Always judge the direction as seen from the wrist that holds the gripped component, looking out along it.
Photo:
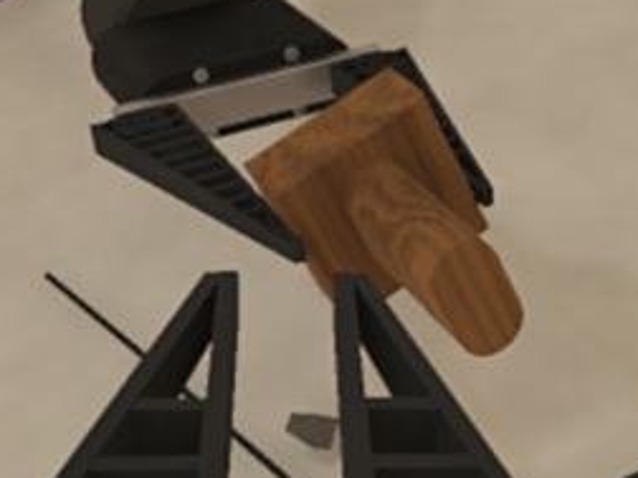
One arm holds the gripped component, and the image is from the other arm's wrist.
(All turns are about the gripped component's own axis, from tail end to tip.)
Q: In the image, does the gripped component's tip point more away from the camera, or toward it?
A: Toward
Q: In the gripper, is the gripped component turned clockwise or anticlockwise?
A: Clockwise
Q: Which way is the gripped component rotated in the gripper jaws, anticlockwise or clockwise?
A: Clockwise
